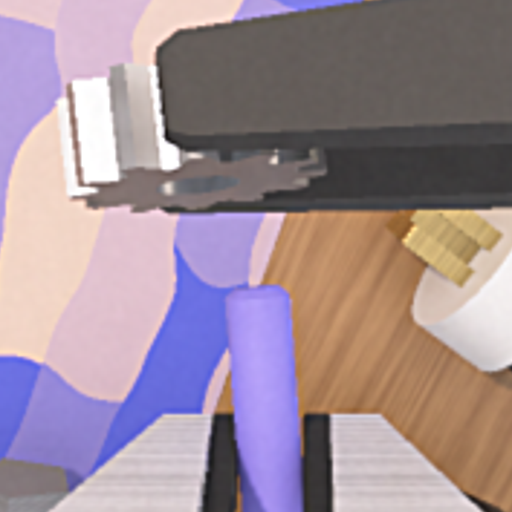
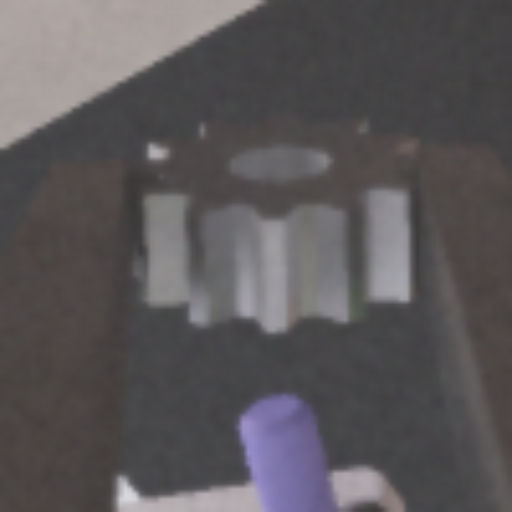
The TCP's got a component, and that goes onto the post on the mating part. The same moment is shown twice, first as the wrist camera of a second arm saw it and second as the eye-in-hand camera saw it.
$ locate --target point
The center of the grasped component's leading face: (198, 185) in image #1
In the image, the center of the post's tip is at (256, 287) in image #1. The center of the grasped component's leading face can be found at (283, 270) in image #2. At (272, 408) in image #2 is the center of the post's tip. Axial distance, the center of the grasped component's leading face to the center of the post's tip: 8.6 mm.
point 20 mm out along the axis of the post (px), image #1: (236, 37)
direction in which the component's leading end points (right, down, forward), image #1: [0.12, 0.99, -0.03]
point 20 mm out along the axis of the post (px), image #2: (202, 151)
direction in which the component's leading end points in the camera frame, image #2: [0.02, 0.93, 0.37]
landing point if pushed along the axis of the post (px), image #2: (311, 375)
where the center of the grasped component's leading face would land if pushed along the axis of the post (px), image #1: (206, 288)
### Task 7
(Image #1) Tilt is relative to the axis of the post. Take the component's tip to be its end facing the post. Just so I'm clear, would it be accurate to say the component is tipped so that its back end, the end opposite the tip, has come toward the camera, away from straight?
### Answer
No
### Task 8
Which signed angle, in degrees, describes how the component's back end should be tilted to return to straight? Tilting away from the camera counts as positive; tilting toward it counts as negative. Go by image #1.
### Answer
-12°
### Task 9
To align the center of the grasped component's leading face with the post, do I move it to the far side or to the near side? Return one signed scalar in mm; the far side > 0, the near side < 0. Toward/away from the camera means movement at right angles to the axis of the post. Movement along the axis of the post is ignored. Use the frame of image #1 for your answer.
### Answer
-2.5
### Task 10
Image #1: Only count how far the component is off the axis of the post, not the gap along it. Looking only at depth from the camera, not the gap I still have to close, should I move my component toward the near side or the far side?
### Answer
Toward the near side.
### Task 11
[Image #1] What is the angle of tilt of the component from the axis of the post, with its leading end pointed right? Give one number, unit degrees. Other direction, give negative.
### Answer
+2
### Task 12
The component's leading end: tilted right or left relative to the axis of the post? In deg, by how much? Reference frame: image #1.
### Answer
2 degrees right
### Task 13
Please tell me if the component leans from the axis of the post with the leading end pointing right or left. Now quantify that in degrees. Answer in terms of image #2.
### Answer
12 degrees left
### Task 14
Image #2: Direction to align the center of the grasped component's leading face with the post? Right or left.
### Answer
left
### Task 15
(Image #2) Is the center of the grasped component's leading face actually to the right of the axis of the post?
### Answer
yes
